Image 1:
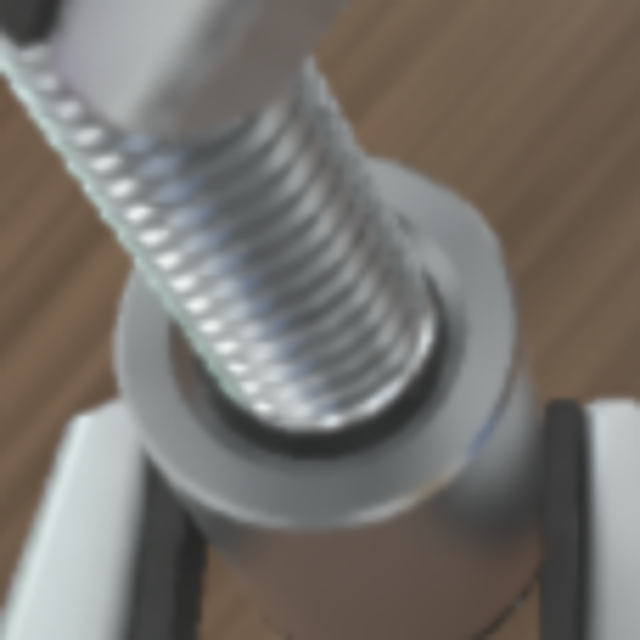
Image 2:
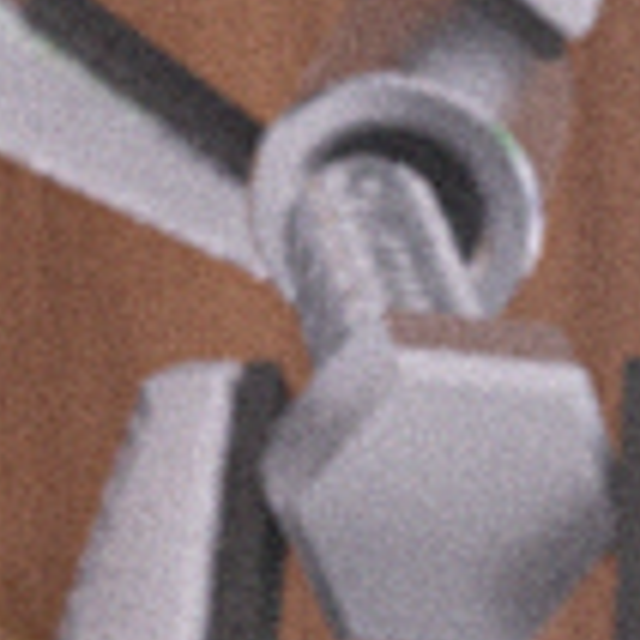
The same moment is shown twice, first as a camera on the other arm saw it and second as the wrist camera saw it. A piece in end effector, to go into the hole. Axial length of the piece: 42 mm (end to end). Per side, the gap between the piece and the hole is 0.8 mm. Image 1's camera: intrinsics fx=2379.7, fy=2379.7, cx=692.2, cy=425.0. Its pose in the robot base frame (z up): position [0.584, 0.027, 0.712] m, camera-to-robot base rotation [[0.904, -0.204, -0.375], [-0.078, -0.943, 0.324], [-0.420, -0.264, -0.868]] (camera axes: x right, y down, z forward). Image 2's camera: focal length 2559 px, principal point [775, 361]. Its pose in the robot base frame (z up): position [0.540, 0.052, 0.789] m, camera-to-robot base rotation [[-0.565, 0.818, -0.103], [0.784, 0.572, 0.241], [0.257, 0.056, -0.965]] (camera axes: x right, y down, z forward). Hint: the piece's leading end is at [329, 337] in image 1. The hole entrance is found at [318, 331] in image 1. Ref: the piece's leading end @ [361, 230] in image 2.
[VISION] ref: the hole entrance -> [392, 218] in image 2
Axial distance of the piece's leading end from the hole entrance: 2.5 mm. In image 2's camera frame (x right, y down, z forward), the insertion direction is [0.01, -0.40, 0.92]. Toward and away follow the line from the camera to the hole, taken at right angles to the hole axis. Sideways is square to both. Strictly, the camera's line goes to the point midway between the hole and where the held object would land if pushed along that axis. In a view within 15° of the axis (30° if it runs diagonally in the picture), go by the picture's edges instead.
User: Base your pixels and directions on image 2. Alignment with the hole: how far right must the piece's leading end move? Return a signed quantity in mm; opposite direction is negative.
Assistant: +1
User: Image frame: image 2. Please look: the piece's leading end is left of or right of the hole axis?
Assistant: left
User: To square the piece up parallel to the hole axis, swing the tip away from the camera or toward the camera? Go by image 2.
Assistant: toward
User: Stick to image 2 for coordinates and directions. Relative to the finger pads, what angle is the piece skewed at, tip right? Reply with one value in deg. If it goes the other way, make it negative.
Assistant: -15
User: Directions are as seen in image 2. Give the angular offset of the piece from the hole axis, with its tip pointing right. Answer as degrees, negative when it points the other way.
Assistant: -14
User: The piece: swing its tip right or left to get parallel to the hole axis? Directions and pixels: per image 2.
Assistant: right
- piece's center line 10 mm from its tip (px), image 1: [250, 207]
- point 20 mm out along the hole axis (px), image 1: [237, 134]
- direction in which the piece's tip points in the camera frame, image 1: [0.19, 0.49, 0.85]
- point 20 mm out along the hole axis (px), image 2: [340, 342]
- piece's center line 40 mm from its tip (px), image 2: [456, 504]
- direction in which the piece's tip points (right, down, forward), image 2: [-0.26, -0.37, 0.89]
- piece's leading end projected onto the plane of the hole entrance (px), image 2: [367, 216]
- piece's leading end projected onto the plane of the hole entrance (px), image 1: [338, 358]
